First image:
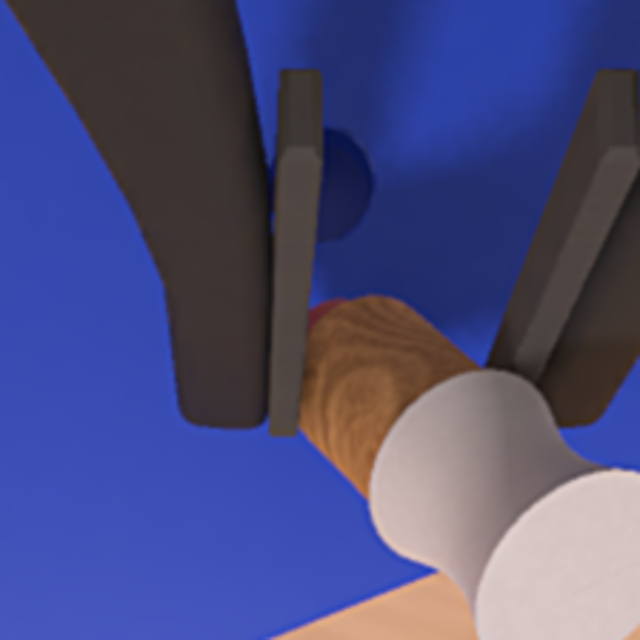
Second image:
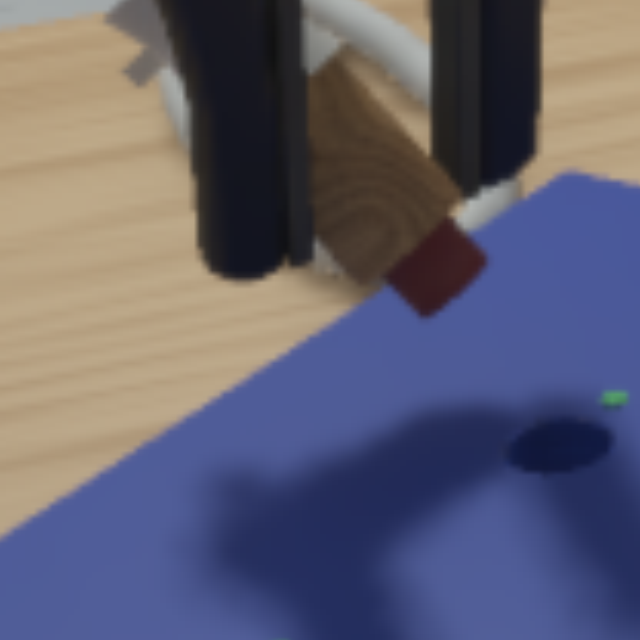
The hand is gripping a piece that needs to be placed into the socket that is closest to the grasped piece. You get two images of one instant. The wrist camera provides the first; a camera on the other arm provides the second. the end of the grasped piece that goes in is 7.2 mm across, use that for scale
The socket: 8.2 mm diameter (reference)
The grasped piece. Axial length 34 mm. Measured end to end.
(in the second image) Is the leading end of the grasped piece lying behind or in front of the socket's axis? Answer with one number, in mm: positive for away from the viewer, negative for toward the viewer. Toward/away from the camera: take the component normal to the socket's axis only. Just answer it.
11.3
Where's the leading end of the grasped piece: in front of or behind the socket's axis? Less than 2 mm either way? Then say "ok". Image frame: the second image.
behind
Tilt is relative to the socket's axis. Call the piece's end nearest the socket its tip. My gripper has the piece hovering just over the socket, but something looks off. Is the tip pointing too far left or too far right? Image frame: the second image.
Too far right.
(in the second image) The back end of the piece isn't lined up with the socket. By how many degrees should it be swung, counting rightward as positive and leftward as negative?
+33.1°
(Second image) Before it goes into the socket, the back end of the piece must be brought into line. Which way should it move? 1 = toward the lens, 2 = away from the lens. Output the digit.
1
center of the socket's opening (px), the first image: [319, 184]
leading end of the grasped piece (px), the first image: [329, 347]
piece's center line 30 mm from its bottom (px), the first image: [543, 545]
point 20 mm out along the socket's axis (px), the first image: [323, 109]
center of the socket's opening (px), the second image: [558, 443]
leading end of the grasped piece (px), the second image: [456, 289]
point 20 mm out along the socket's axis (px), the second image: [525, 208]
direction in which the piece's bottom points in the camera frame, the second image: [0.65, 0.74, 0.18]
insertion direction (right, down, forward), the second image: [0.09, 0.90, 0.43]
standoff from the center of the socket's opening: 8.8 mm
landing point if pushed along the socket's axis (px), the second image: [471, 387]
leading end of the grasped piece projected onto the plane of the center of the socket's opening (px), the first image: [327, 359]
